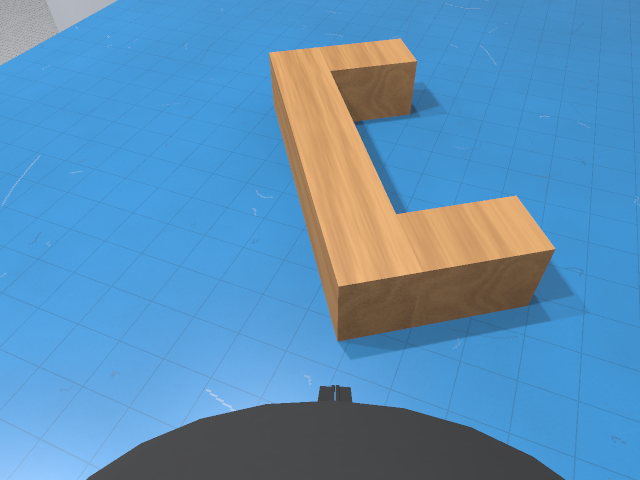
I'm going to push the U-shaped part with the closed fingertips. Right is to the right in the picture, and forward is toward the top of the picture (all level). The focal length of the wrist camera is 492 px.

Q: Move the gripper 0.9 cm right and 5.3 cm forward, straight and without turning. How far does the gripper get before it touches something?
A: About 2.5 cm
